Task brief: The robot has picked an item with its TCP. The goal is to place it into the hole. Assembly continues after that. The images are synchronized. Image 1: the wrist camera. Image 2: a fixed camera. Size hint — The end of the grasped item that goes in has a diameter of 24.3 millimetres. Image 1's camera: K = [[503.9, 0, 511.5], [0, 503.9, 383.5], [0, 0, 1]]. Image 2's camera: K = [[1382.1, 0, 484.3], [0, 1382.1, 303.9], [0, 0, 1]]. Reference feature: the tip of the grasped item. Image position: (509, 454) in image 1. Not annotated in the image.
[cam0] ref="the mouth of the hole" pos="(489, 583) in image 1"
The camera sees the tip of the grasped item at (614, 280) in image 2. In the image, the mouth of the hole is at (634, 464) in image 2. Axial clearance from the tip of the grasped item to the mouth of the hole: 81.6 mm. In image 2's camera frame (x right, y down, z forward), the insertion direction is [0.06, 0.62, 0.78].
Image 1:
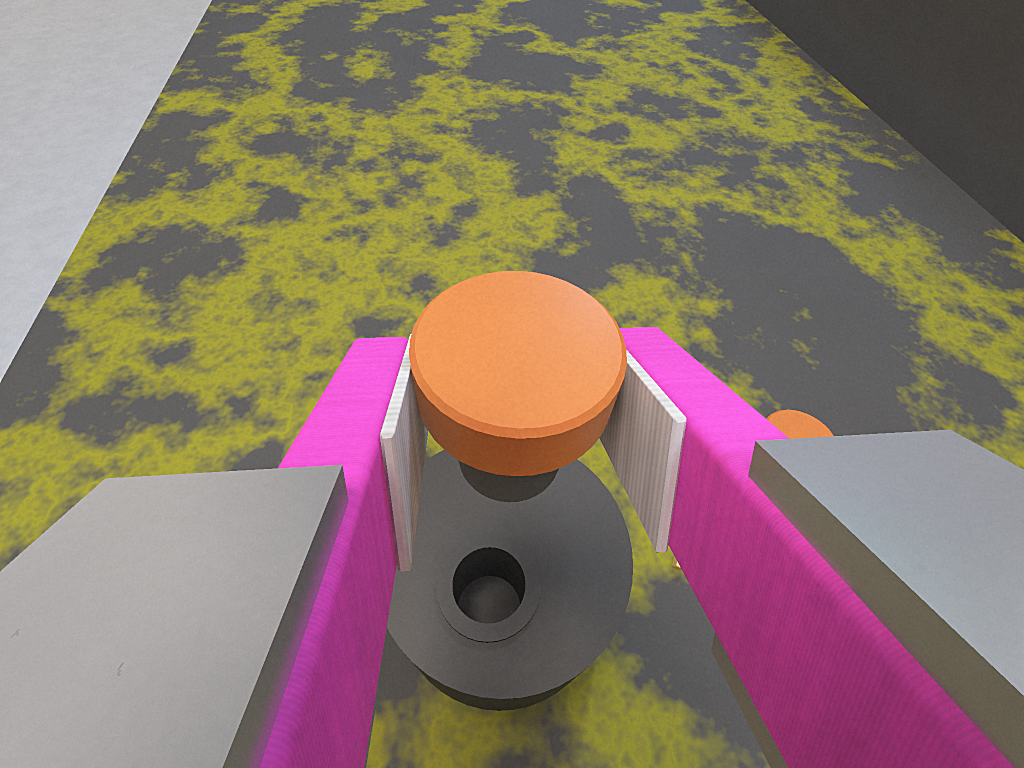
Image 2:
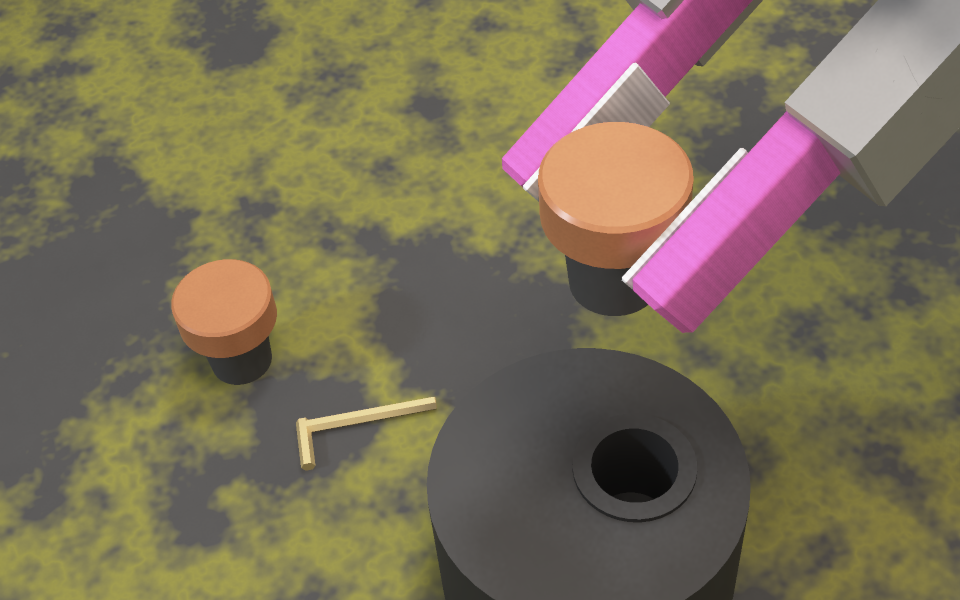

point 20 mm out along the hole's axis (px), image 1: (488, 566)
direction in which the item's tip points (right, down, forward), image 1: [-0.04, 0.59, 0.80]
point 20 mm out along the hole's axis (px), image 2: (636, 425)
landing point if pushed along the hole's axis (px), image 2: (610, 463)
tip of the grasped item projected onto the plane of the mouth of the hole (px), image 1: (501, 567)

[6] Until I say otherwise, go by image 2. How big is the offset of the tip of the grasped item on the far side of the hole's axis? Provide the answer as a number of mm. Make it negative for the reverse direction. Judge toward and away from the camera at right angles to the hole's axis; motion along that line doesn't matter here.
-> 0.2

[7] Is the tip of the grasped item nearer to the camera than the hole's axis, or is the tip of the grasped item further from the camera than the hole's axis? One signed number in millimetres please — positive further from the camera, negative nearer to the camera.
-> 0.2

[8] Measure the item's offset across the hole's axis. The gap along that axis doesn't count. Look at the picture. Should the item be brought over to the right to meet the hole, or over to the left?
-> right
